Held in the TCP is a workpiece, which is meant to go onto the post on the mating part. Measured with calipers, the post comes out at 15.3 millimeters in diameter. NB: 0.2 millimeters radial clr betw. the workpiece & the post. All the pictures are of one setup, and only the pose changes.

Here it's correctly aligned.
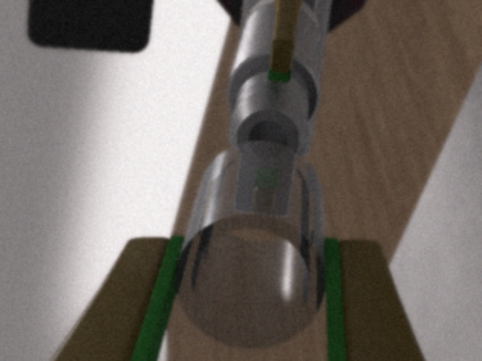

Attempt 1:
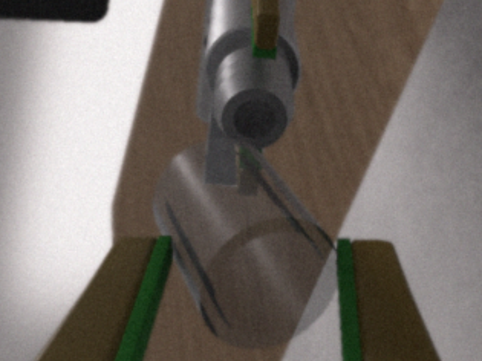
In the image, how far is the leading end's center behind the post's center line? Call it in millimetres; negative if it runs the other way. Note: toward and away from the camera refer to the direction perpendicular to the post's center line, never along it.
+4

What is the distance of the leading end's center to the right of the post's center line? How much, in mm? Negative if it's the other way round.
-7

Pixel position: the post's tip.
[254, 119]

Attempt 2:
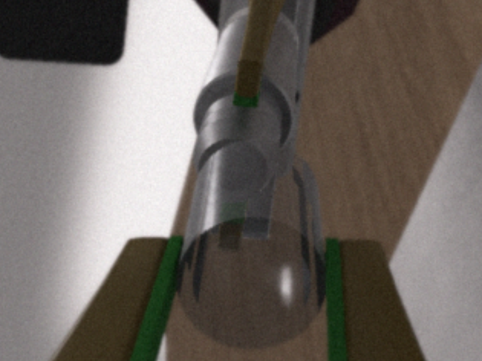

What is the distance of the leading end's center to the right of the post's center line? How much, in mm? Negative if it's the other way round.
+5

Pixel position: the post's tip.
[232, 170]

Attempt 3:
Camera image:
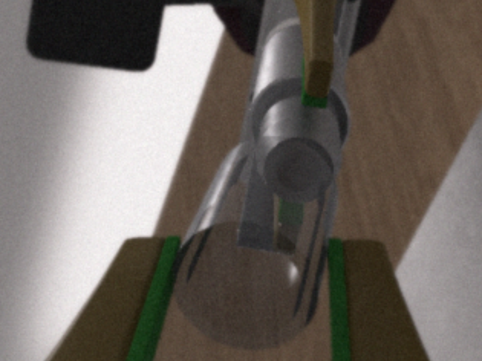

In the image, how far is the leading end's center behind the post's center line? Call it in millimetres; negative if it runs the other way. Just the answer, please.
0

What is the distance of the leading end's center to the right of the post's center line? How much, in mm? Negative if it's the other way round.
-3

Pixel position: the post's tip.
[298, 170]

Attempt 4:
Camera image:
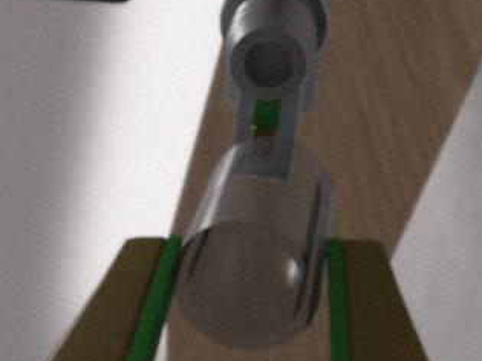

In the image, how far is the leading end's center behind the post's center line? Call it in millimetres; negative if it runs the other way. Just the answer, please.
+21

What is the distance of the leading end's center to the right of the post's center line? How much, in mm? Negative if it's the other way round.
+3

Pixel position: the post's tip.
[268, 64]

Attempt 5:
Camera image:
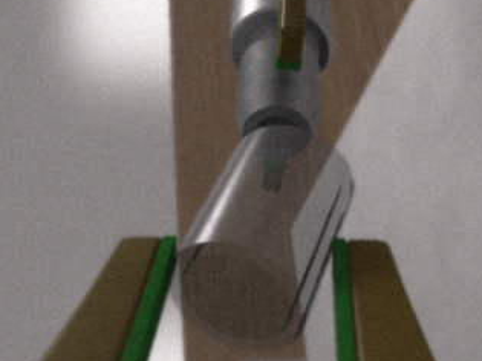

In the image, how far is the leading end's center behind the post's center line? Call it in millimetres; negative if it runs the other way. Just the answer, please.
-2

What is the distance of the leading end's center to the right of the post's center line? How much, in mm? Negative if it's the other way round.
+3

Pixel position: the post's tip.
[276, 133]

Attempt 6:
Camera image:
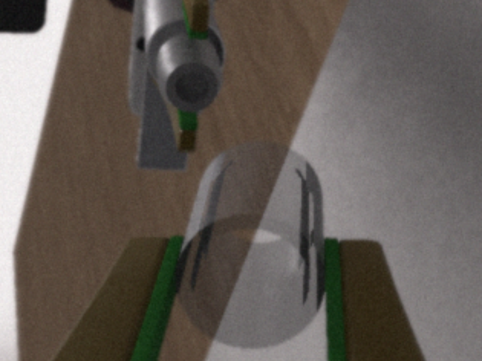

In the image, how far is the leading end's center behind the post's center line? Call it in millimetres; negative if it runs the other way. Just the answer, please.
0

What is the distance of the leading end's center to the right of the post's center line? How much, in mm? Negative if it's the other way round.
+8

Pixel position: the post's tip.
[192, 87]
